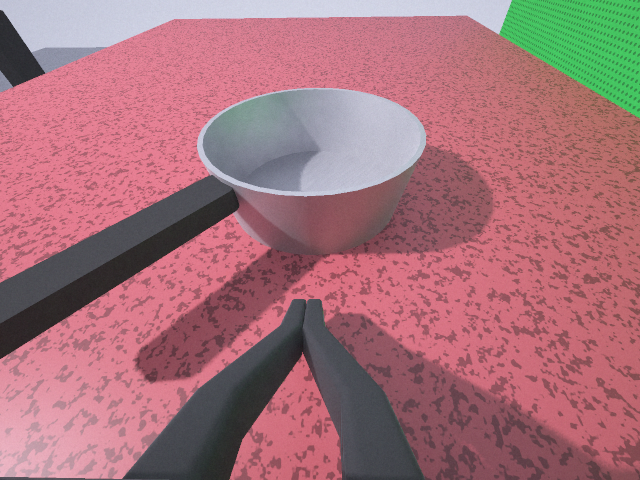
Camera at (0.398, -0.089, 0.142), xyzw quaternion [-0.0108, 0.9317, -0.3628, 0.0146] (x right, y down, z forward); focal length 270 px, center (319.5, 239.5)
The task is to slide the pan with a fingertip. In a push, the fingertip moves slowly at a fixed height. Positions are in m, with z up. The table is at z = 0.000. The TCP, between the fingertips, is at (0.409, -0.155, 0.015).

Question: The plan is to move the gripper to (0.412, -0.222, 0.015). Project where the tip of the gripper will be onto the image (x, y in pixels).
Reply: (309, 222)

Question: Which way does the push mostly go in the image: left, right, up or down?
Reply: up

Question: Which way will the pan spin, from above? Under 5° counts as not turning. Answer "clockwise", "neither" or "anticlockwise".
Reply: neither

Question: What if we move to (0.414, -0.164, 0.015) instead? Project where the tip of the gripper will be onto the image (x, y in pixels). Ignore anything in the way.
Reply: (298, 297)
